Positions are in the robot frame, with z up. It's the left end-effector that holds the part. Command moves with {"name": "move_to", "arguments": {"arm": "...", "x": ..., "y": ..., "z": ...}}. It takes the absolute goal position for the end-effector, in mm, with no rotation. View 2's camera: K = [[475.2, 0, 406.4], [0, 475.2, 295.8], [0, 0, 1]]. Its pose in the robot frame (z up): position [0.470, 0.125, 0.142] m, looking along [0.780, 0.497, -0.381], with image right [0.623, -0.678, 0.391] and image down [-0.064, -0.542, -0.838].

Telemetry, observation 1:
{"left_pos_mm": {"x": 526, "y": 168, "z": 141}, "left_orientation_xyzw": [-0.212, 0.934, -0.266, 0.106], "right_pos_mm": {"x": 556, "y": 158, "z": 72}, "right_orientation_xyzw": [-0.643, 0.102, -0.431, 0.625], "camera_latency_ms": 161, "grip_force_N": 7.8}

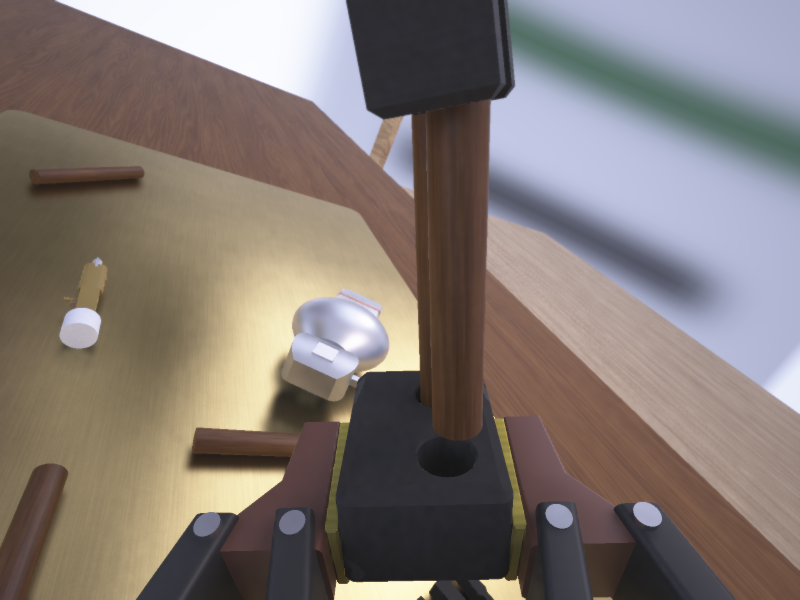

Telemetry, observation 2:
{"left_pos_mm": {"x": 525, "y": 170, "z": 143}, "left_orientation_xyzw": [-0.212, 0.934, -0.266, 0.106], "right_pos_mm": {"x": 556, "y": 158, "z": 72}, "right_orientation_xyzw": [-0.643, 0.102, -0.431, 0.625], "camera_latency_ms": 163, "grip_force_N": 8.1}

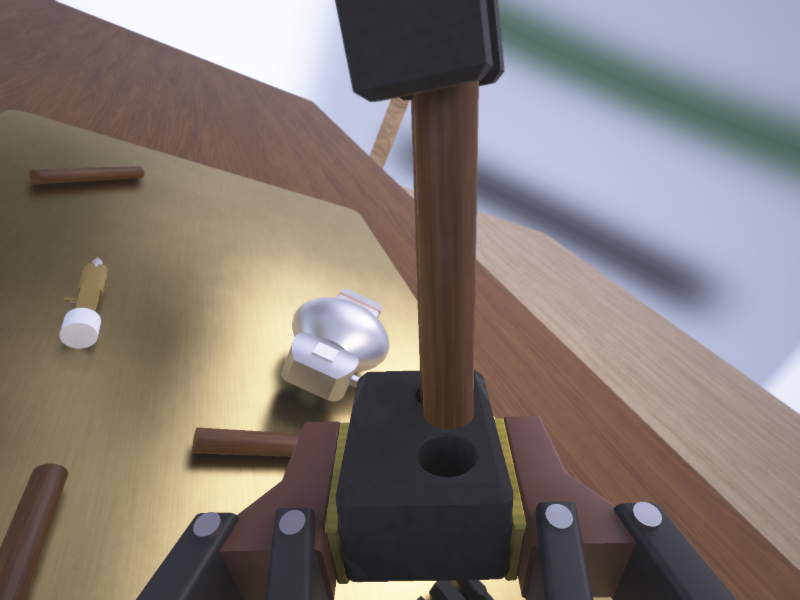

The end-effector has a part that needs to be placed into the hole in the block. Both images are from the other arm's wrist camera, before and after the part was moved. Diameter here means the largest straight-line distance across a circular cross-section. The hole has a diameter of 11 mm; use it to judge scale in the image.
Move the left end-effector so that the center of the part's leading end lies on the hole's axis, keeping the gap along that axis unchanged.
{"name": "move_to", "arguments": {"arm": "left", "x": 525, "y": 170, "z": 143}}

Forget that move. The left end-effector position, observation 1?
{"x": 526, "y": 168, "z": 141}

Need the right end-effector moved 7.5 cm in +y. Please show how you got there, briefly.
Now at {"x": 556, "y": 158, "z": 72}
Move by {"x": 0, "y": 75, "z": 0}
x: 556 + 0 = 556
y: 158 + 75 = 233
z: 72 + 0 = 72
Final answer: {"name": "move_to", "arguments": {"arm": "right", "x": 556, "y": 233, "z": 72}}
